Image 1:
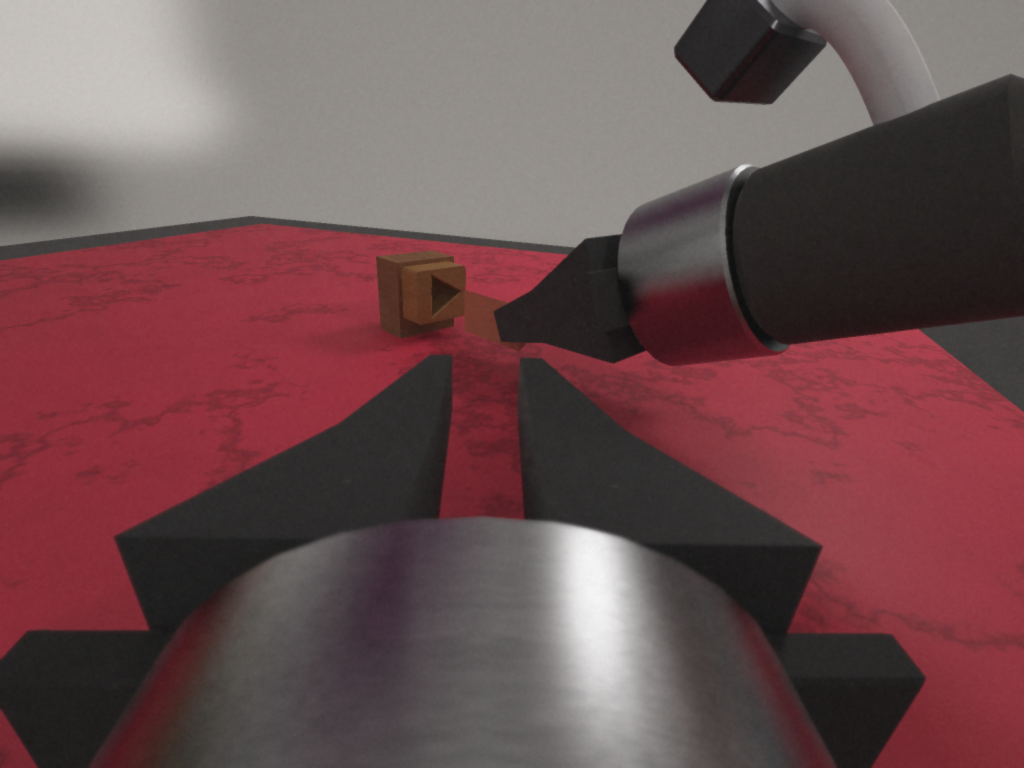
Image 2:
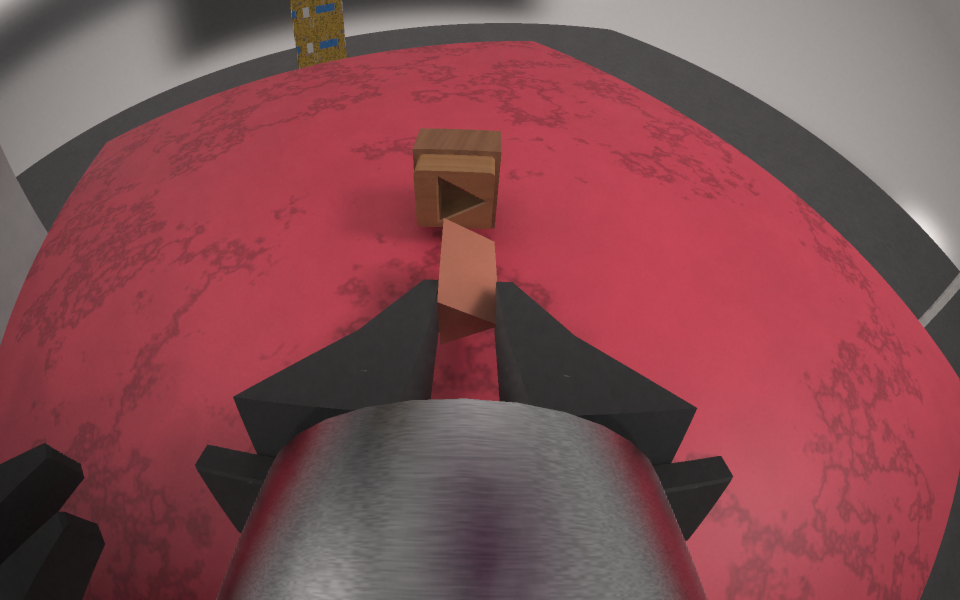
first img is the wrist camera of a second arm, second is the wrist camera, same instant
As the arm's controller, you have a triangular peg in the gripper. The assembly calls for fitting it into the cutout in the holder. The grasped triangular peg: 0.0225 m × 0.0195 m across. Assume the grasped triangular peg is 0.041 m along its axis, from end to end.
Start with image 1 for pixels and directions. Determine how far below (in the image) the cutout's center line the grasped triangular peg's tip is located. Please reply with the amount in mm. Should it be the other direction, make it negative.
1.3
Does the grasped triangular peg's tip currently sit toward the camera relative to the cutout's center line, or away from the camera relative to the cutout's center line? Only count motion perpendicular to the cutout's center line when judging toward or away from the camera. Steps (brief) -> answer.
Image 1: leading end at [473, 308], cutout at [442, 294]
Image 2: leading end at [461, 241], cutout at [453, 200]
Let g be the gap along the axis, d the offset away from image 1's camera, and s the offset downward in image 1
s ≈ 1.3 mm
In image 1 it looks 18.1 mm out along the axis: 0.62 g + 0.78 d = 18.1
In image 2 it looks 4.8 mm across the axis (right is positive): 0.95 d - 0.31 s = 4.8
Solving: g = 22.3 mm, d = 5.5 mm
Answer: away
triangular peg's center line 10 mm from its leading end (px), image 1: [486, 312]
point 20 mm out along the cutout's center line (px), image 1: [464, 302]
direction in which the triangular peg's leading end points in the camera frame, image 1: [-0.72, -0.32, 0.62]
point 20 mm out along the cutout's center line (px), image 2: [450, 230]
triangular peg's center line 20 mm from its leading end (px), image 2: [460, 278]
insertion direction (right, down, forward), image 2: [0.01, -0.77, 0.64]
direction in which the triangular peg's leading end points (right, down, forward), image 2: [-0.03, -0.77, 0.64]
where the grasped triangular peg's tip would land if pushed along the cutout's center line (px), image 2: [464, 207]
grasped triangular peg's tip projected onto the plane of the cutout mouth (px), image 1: [448, 299]
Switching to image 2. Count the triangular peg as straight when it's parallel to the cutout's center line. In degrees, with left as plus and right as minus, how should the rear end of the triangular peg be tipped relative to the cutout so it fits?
+2°
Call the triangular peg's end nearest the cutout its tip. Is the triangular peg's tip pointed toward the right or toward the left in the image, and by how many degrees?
Toward the left, 2°
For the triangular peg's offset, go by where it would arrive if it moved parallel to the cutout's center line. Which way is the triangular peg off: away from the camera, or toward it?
away
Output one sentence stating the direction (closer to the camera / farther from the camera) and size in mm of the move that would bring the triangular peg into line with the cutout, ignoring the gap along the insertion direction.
Move it 3.0 mm closer to the camera.
